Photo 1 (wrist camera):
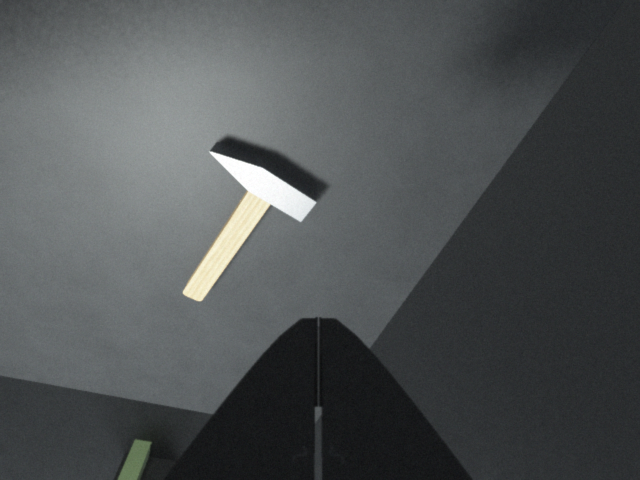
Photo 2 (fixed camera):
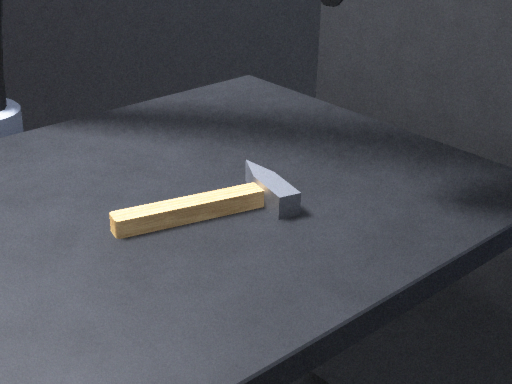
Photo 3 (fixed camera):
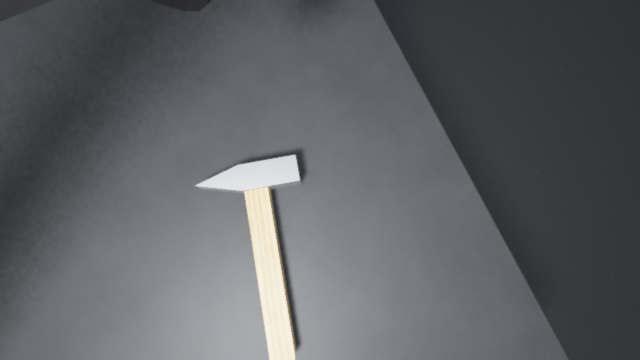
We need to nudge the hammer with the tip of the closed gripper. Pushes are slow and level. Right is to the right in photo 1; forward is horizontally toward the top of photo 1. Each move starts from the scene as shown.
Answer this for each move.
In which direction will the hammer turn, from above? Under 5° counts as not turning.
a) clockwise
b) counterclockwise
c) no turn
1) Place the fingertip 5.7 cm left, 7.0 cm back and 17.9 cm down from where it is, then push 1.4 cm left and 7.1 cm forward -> a
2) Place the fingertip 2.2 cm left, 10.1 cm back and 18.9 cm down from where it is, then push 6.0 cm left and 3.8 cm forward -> a
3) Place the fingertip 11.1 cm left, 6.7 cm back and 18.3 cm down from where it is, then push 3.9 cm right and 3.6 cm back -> b
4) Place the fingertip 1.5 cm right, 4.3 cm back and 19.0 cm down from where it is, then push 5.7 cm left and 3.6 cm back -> a
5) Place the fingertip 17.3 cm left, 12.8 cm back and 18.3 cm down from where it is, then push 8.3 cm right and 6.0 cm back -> b
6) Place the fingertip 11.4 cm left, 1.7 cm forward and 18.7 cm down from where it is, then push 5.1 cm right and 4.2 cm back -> a
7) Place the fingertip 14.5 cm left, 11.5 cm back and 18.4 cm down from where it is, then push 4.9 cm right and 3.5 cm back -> b
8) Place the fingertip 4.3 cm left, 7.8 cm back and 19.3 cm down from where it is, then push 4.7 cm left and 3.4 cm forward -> a
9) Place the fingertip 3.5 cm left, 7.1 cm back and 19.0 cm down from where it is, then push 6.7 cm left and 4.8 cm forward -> a
